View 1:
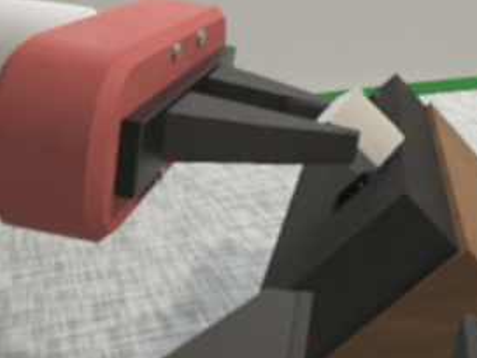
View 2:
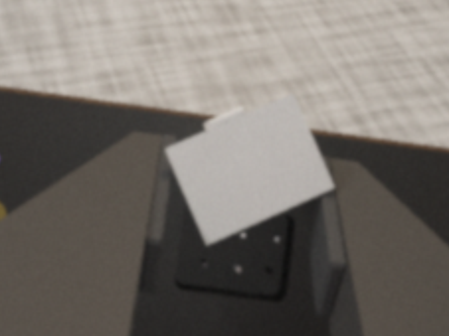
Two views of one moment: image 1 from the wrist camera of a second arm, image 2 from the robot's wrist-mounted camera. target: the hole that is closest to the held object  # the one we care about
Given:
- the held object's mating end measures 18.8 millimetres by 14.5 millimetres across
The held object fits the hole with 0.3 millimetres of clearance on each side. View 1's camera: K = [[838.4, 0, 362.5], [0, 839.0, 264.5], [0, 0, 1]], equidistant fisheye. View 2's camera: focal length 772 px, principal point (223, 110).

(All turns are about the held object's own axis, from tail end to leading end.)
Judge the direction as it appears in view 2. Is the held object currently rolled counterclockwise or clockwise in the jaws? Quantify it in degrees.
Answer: counterclockwise, 31 deg
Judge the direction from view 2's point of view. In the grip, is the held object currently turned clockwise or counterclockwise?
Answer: counterclockwise
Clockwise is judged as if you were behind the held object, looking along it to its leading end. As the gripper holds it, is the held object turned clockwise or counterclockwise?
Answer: counterclockwise
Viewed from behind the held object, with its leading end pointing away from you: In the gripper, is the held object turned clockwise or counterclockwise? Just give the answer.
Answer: counterclockwise
